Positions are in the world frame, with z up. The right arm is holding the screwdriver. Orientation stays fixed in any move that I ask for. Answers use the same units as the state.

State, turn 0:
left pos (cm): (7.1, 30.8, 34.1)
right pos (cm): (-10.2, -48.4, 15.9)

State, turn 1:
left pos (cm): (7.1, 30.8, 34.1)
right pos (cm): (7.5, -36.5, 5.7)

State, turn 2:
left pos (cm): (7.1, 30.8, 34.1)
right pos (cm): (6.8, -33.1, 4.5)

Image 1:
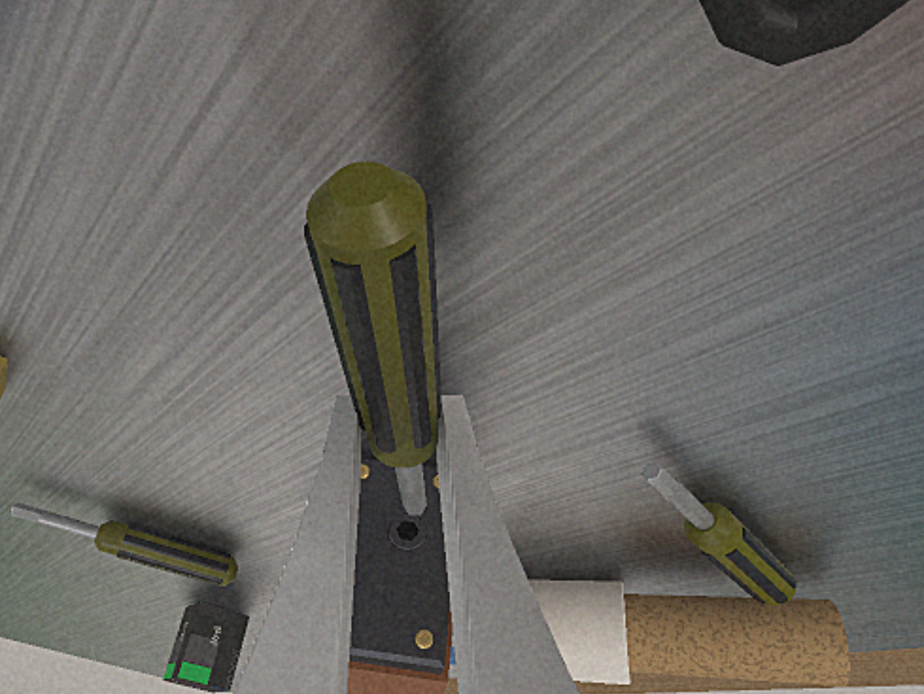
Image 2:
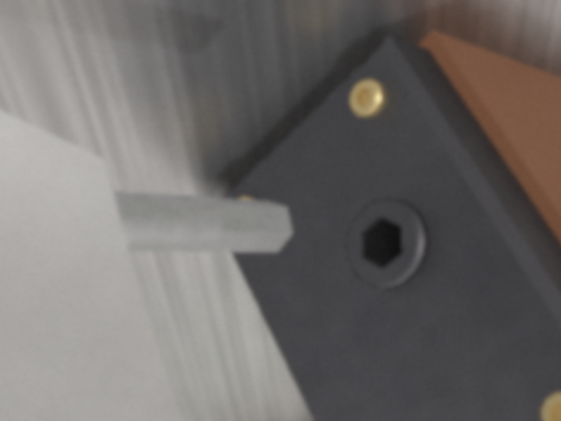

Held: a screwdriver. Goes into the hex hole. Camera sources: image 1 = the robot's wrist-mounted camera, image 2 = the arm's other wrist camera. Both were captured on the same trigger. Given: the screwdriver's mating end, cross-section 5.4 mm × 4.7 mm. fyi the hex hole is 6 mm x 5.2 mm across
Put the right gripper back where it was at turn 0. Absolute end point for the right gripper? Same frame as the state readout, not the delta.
(-10.2, -48.4, 15.9)
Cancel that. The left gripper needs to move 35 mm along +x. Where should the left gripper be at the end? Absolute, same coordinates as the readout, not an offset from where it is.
(10.6, 30.8, 34.1)
